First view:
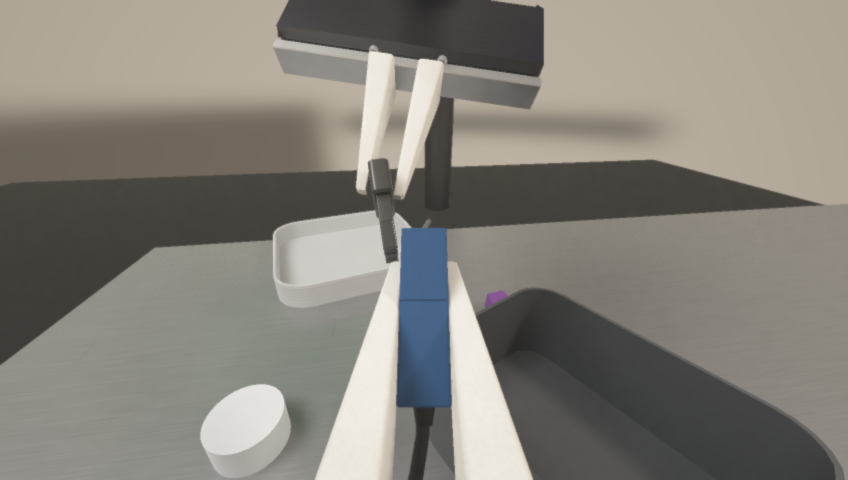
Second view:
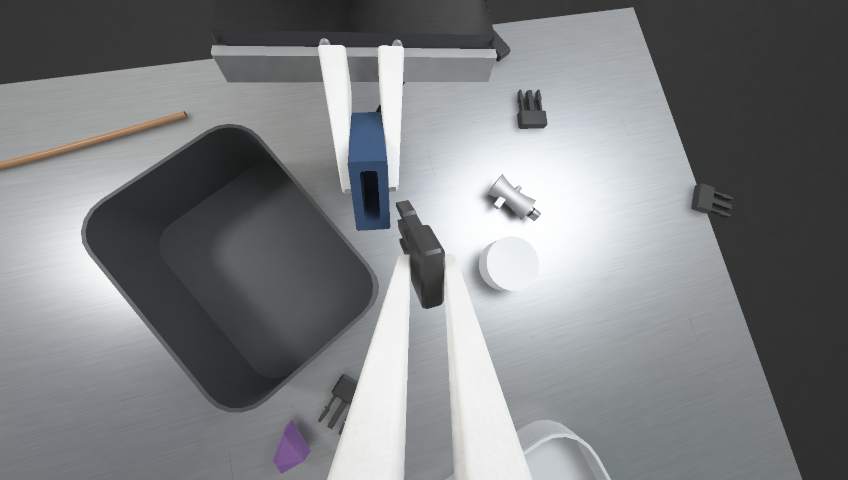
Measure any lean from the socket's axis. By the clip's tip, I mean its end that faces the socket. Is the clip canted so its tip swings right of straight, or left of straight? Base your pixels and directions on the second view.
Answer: Left

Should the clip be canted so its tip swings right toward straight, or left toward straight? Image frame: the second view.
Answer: Right

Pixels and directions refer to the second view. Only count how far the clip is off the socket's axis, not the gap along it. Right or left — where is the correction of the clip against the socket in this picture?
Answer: Left

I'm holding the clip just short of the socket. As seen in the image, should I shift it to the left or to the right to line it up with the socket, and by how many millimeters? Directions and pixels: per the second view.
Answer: To the left, 12.6 mm

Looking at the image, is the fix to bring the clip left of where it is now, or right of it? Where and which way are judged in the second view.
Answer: The fix is to bring it left.

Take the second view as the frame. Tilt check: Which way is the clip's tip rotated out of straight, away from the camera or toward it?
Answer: The tip is rotated 3° away from the camera.

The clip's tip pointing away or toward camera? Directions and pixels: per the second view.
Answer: away

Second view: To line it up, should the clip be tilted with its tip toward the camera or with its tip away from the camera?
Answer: Tilt it 3° with its tip toward the camera.

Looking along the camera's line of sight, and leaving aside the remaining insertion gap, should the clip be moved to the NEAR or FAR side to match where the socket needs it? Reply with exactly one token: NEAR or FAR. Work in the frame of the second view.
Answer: NEAR

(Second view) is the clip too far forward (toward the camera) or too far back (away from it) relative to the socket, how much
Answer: too far back, 12.7 mm

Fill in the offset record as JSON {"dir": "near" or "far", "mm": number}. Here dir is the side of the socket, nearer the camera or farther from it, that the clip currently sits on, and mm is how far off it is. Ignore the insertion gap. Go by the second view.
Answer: {"dir": "far", "mm": 12.7}

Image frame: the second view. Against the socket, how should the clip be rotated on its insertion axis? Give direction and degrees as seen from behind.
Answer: Clockwise 3°

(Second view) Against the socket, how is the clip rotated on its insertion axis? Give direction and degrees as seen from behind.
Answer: Anticlockwise 3°
